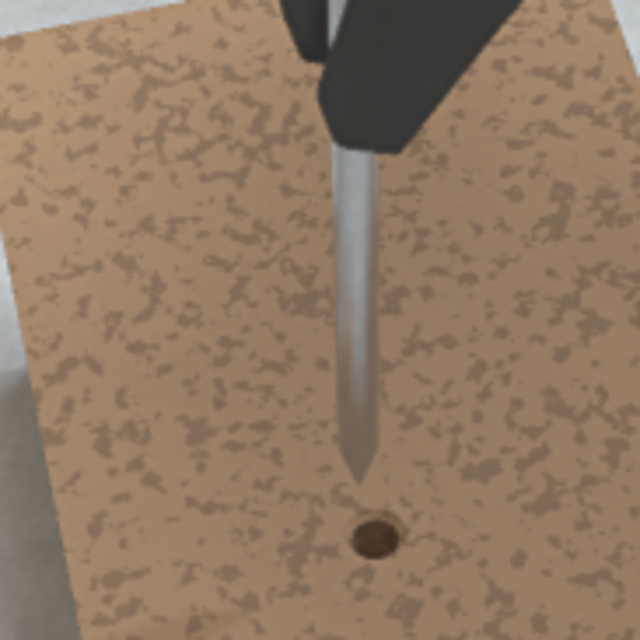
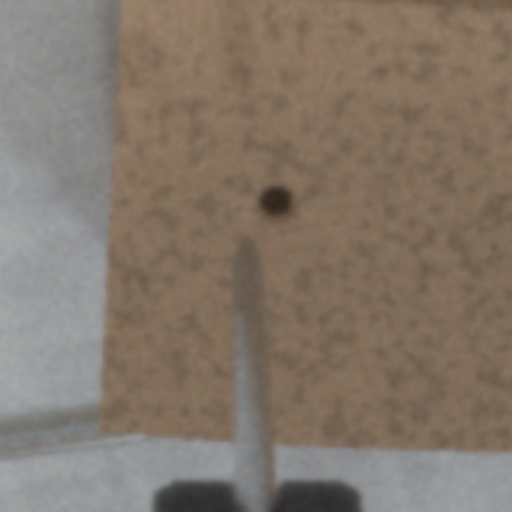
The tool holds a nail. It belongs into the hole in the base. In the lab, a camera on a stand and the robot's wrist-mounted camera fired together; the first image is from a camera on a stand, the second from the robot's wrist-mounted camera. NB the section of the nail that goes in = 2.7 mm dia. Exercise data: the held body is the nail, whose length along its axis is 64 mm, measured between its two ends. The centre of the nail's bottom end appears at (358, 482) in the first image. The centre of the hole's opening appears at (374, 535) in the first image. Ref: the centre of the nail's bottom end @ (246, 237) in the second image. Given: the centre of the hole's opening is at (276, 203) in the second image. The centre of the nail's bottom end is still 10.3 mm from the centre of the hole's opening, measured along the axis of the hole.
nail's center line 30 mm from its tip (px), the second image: (254, 443)

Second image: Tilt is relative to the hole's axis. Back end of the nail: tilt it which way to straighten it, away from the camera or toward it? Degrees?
Toward the camera, 3°

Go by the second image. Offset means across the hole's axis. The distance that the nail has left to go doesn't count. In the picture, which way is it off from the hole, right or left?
left

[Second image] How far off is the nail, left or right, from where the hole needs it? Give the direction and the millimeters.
3 mm left
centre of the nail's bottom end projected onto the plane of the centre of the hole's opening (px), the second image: (245, 190)
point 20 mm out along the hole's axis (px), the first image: (357, 349)
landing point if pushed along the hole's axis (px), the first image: (367, 574)

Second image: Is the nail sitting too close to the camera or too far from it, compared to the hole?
Too close

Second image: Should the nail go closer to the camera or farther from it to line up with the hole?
Farther
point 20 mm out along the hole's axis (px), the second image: (284, 302)
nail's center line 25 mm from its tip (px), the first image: (355, 220)

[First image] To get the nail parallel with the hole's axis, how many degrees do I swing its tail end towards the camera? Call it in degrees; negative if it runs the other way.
1
